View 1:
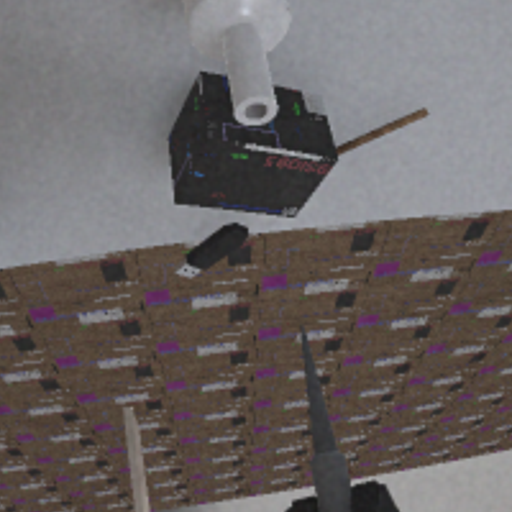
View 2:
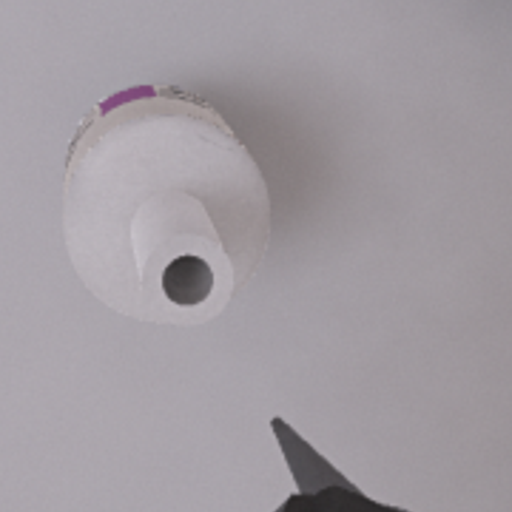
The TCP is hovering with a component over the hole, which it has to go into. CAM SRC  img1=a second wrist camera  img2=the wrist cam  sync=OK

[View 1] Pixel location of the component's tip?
(302, 326)
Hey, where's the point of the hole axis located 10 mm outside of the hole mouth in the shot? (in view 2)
(194, 300)
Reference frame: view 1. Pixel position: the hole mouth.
(256, 111)
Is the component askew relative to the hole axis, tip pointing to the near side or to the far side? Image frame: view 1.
near side
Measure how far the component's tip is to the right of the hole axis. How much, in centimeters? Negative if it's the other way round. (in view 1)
0.05
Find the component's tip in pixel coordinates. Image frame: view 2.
(276, 422)
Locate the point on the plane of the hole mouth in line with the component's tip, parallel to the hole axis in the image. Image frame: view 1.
(259, 120)
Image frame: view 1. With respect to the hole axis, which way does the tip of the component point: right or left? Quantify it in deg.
right, 1.0 deg
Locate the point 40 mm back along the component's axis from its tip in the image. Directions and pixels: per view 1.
(335, 500)
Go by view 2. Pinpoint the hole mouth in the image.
(187, 280)
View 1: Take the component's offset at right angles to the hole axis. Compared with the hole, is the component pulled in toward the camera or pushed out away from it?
Pushed out
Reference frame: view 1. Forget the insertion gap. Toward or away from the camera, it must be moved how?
Toward the camera
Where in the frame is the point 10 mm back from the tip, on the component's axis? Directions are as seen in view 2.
(303, 460)
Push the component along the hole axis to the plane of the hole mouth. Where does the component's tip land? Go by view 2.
(204, 253)
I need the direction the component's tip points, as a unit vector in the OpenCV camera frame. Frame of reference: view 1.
[-0.19, -0.93, 0.31]
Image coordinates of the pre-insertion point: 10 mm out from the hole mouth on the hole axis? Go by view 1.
(261, 138)
